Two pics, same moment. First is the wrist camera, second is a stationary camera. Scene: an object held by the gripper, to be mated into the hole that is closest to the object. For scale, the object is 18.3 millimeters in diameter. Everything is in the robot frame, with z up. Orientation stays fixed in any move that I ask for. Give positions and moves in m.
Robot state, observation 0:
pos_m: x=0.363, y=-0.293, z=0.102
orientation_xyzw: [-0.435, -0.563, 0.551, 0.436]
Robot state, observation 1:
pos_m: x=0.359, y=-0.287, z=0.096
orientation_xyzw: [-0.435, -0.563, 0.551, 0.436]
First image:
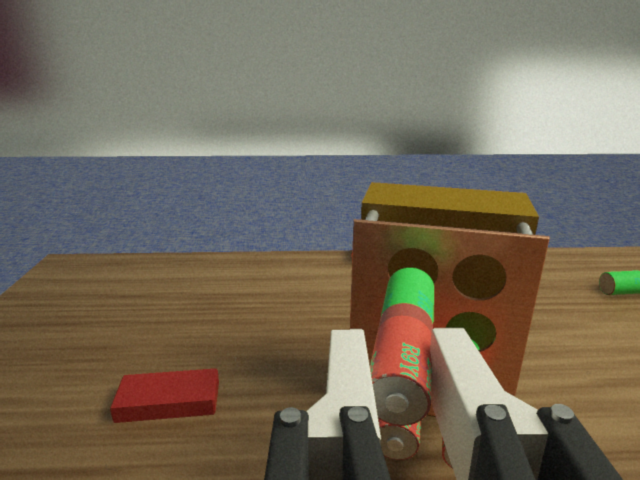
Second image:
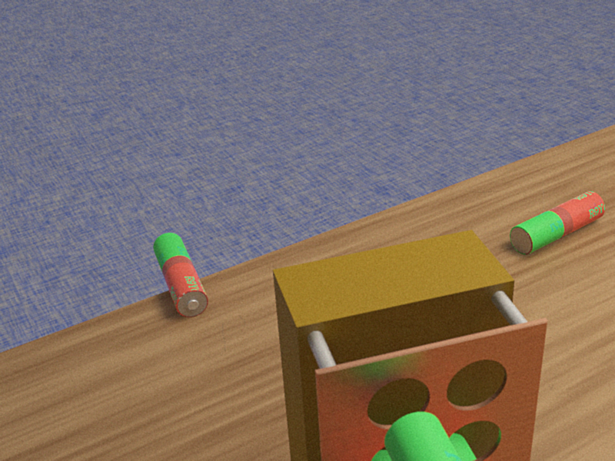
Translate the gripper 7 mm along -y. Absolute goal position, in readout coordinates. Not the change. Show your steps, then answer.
Now at x=0.359, y=-0.287, z=0.096
Move by x=0.000, y=-0.007, z=0.000
x: 0.359 + 0.000 = 0.359
y: -0.287 - 0.007 = -0.294
z: 0.096 + 0.000 = 0.096
So: x=0.359, y=-0.294, z=0.096
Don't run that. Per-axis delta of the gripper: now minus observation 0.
x=-0.004, y=0.006, z=-0.006
